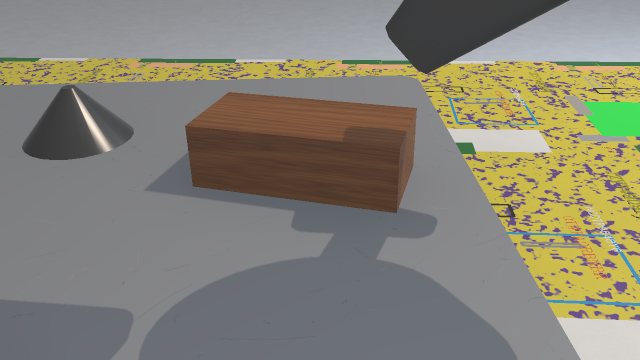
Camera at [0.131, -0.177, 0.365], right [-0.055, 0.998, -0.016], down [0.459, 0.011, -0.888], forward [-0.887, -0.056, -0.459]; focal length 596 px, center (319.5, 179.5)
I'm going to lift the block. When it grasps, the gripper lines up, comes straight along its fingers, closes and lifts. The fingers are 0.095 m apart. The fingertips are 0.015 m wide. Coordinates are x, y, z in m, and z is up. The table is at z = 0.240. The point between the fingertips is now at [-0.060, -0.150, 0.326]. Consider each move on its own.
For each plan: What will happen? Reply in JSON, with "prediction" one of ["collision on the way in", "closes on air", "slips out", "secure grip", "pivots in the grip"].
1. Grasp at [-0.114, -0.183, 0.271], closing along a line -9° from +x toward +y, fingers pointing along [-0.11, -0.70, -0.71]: {"prediction": "secure grip"}
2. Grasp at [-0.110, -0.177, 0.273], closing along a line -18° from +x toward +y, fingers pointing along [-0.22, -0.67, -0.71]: {"prediction": "slips out"}
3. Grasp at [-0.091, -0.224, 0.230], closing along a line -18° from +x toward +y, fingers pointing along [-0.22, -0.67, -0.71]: {"prediction": "collision on the way in"}
